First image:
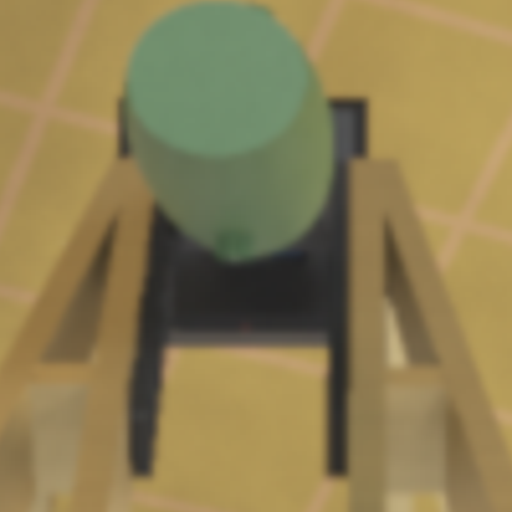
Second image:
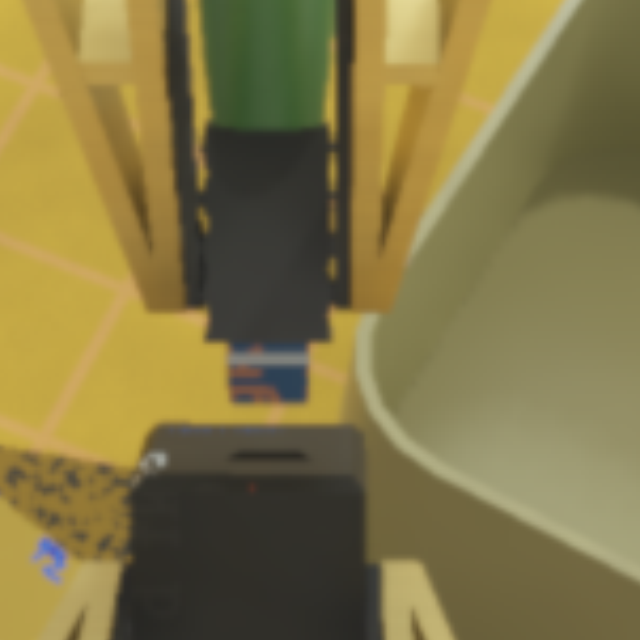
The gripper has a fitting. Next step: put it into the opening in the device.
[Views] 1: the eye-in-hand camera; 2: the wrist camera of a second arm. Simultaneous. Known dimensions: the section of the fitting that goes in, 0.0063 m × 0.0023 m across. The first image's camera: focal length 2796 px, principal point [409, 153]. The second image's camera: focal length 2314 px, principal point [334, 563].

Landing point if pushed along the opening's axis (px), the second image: [268, 455]
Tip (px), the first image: [259, 237]

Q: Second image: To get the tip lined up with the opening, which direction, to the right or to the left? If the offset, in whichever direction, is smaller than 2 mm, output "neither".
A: neither
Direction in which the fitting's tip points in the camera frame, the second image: [0.00, 0.95, 0.32]
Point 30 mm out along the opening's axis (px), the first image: [245, 186]
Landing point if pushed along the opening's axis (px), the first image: [261, 244]
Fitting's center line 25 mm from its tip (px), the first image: [246, 187]
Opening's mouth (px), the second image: [268, 455]
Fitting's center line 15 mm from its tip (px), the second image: [267, 209]
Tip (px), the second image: [268, 400]
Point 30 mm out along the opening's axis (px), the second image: [267, 69]
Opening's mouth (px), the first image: [261, 244]
